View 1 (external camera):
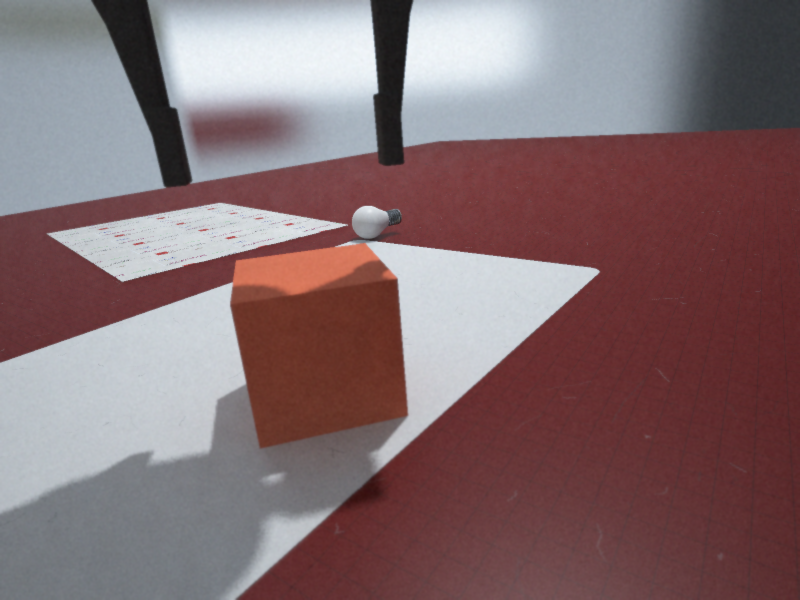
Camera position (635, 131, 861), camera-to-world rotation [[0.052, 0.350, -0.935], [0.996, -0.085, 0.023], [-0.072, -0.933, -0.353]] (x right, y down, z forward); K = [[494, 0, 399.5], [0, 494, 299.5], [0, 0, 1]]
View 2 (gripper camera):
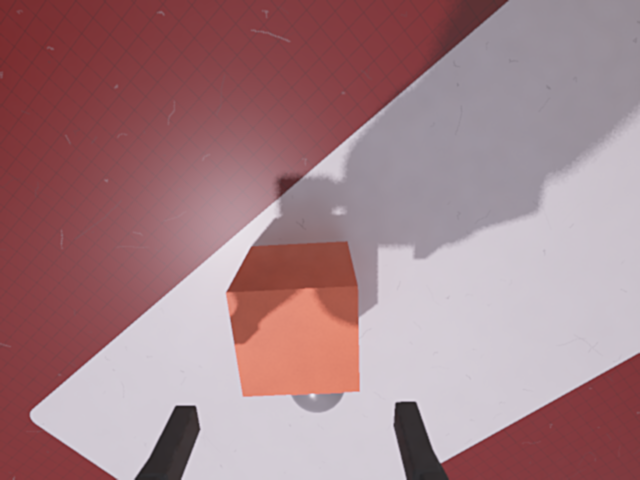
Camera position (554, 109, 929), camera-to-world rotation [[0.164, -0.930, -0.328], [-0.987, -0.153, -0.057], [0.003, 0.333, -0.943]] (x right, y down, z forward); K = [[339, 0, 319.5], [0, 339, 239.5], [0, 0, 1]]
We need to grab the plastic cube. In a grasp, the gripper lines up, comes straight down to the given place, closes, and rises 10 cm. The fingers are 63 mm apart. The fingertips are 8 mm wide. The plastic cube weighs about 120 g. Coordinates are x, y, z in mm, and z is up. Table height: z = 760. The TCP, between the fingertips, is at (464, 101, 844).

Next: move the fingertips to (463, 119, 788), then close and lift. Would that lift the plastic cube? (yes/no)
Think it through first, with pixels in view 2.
Open fingertips: (201, 316) and (332, 314)
Their height above the table: 28 mm
Way in: a finger hits the plastic cube at (337, 334).
Answer: no

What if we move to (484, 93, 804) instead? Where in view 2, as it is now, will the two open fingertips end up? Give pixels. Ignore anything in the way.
(252, 304) and (403, 301)

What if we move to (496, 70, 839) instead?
(310, 337) and (512, 334)

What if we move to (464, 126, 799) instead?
(176, 325) and (317, 323)
